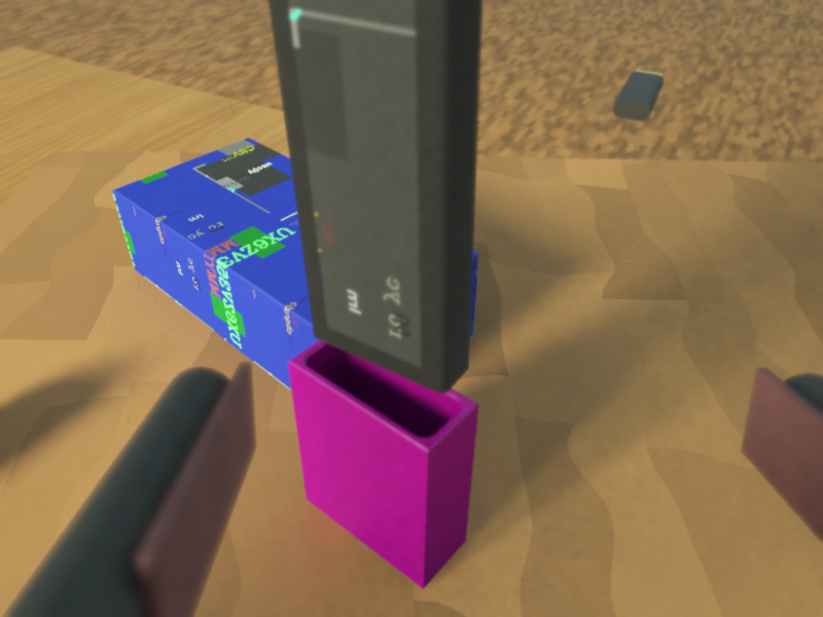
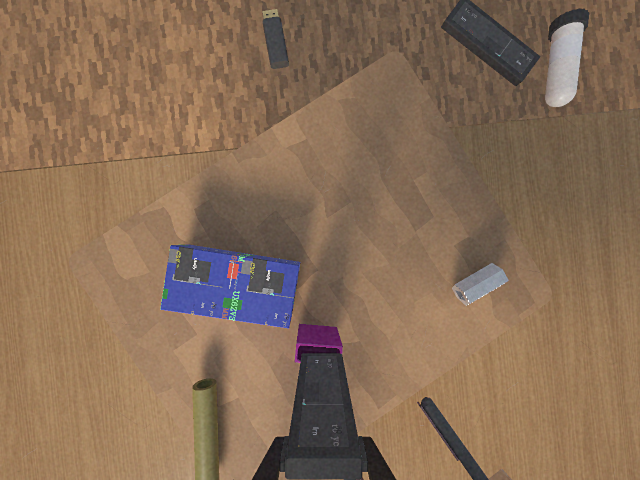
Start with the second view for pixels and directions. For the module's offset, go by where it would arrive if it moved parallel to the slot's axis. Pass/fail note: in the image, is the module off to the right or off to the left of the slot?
Off to the right
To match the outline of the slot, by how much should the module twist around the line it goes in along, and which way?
Clockwise, 6°.
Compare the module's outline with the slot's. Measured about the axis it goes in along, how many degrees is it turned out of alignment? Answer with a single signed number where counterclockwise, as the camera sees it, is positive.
+6 degrees
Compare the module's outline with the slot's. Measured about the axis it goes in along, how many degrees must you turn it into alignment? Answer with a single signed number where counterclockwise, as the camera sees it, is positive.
-6 degrees
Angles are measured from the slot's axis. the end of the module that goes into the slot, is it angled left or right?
right
